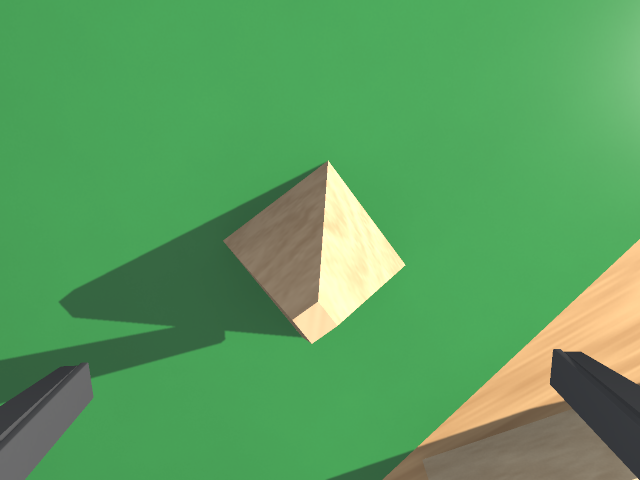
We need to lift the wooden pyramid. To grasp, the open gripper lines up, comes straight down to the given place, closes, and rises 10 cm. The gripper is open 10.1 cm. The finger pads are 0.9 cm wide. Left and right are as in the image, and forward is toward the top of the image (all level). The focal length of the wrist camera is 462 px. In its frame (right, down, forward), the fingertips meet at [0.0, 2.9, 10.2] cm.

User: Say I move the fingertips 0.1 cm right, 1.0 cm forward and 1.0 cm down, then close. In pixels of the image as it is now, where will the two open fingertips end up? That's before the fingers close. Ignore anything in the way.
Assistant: [112, 320] and [538, 307]

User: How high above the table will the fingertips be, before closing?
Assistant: 5.5 cm

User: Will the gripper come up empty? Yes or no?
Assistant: No

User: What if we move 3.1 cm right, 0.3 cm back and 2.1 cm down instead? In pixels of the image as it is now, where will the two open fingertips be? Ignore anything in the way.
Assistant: [248, 346] and [625, 335]

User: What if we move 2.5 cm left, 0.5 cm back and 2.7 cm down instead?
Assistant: [47, 346] and [409, 335]

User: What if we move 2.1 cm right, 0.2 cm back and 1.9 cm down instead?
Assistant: [209, 347] and [594, 336]

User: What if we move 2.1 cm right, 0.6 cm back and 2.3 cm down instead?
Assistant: [211, 355] and [582, 344]

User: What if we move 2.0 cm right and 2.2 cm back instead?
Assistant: [191, 464] and [627, 451]
